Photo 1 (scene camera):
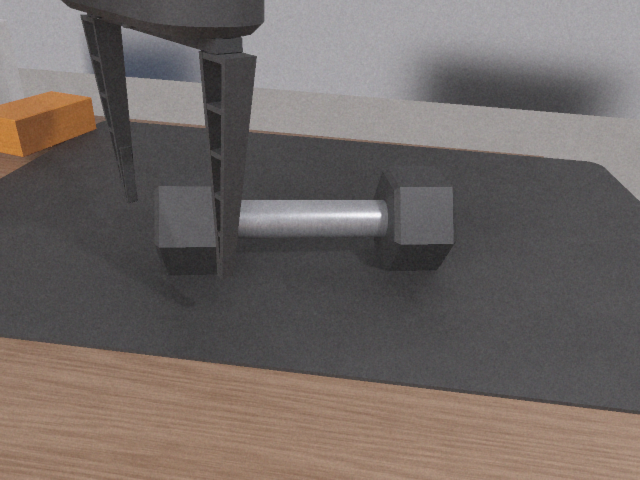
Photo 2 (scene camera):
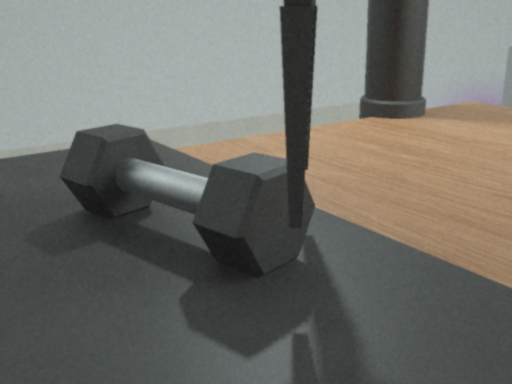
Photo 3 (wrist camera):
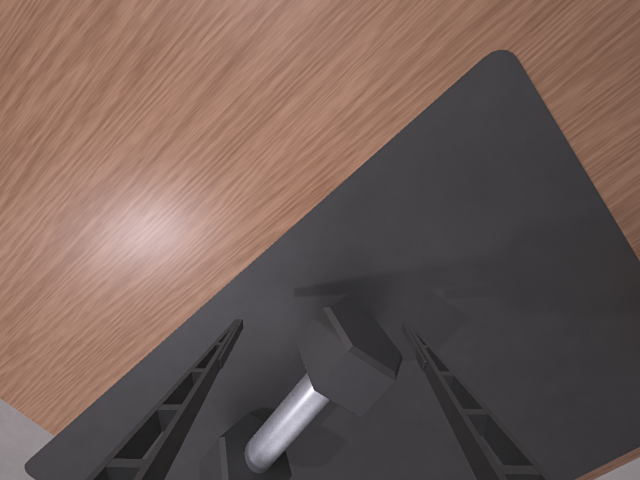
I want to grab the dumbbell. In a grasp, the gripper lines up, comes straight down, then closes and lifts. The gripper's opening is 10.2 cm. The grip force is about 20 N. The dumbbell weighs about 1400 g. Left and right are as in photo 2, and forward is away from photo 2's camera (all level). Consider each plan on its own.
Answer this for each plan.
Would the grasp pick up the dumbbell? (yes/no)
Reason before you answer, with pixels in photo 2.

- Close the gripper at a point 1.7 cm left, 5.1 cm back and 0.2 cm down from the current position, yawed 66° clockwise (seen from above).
Open fingertips: (174, 242) and (364, 217)
Their height above the table: 3.3 cm
Way in: clear.
Between the pads: nothing. They close 0.2 cm to the side of it.
Answer: no

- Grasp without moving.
Open fingertips: (296, 224) and (303, 169)
Their height above the table: 3.6 cm
Way in: clear.
The fingers overlap it by 2.4 cm from their tips.
They meet a corner or a slope.
That's too steep for friction to hold.
Answer: no
